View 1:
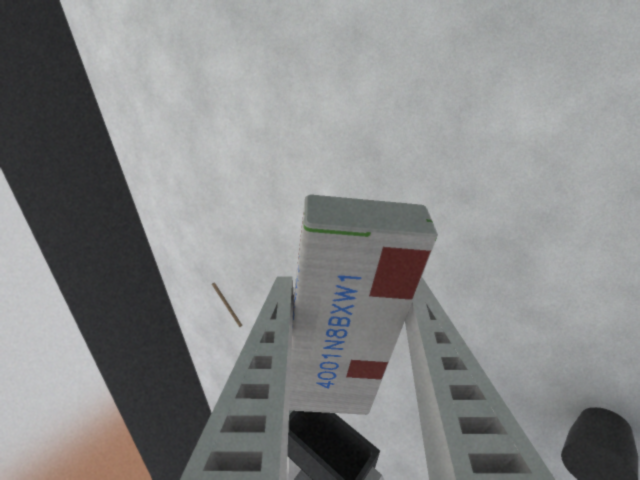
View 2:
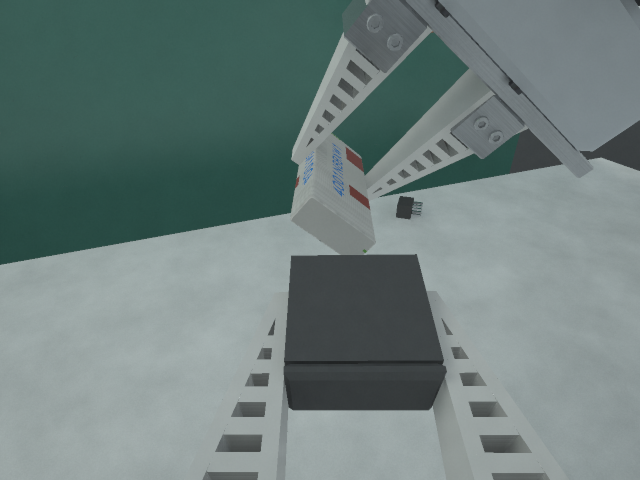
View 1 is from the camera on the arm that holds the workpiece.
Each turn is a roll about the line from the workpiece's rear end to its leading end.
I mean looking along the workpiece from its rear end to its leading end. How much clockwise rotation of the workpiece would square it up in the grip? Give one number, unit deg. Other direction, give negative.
0
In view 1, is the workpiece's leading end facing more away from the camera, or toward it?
Away
